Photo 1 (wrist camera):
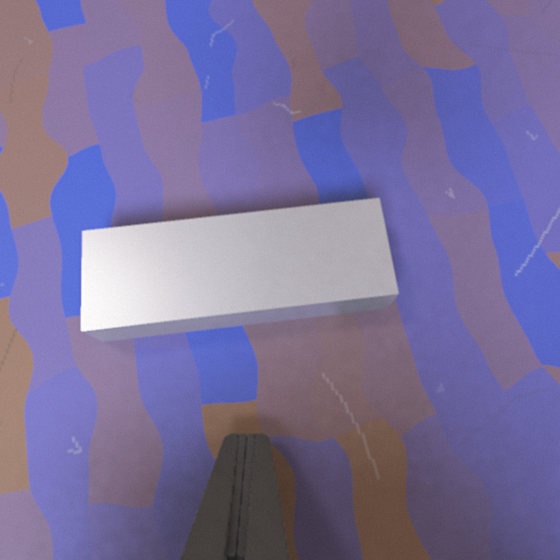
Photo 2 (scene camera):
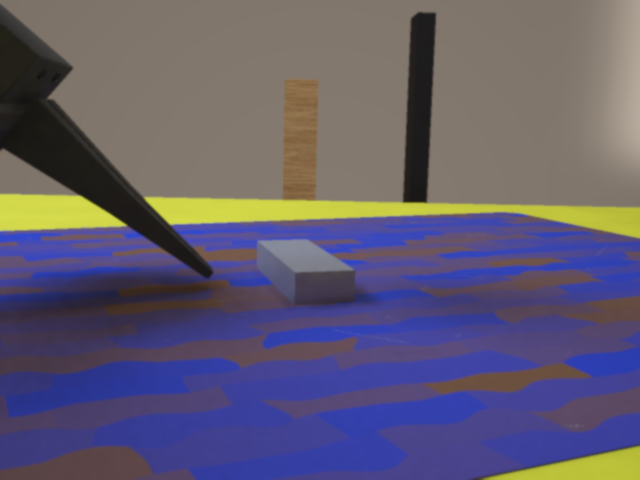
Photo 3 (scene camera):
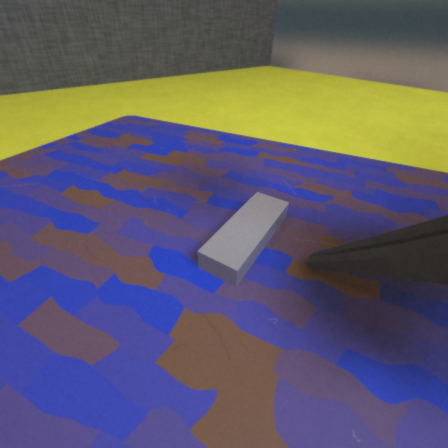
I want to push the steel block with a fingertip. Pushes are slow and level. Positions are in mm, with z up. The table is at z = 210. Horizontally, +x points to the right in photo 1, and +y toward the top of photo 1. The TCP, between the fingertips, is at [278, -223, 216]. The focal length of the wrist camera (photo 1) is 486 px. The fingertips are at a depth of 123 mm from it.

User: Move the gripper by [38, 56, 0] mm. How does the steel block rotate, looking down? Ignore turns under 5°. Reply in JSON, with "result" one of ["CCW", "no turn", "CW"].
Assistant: {"result": "CCW"}
